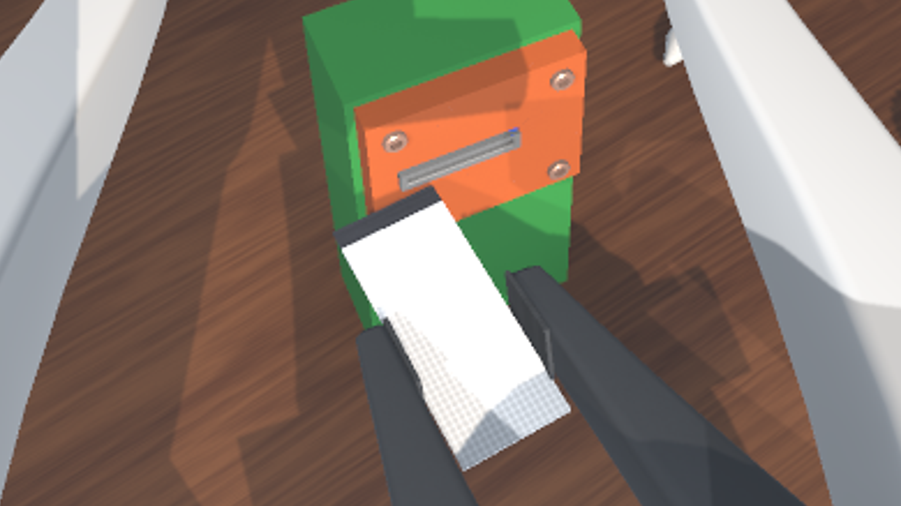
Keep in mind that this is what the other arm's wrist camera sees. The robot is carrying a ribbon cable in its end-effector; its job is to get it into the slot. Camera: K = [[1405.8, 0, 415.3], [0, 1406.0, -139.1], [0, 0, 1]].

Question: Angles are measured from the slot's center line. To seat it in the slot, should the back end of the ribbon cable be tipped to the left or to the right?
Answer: left
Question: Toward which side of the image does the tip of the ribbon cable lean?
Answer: Left
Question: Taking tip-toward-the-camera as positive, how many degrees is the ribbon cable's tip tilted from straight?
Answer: 7 degrees
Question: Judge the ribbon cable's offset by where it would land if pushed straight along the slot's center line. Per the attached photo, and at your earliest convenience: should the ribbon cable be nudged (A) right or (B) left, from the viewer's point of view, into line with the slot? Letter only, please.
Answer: A
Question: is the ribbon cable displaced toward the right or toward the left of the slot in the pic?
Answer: toward the left
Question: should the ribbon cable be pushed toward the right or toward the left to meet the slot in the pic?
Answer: toward the right
